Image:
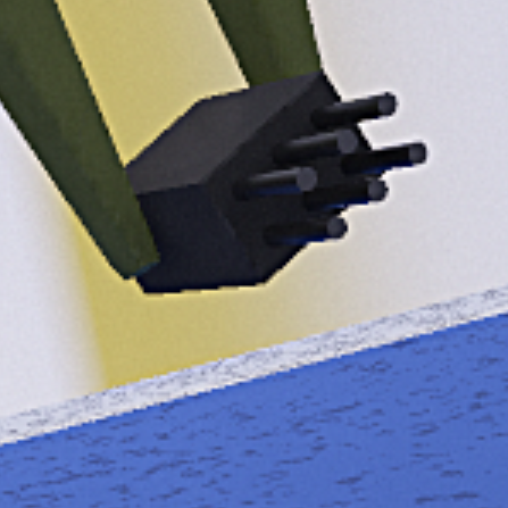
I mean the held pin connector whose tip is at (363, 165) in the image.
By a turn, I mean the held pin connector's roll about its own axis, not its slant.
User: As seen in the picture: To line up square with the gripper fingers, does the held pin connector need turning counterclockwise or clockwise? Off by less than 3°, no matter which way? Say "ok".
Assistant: Clockwise
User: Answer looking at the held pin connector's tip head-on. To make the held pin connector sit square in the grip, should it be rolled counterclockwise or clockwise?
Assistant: Clockwise
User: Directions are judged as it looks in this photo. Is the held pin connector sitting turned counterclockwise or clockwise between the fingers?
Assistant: Counterclockwise
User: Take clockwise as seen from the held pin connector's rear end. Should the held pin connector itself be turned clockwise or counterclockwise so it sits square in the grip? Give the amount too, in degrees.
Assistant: Counterclockwise, 19.0°
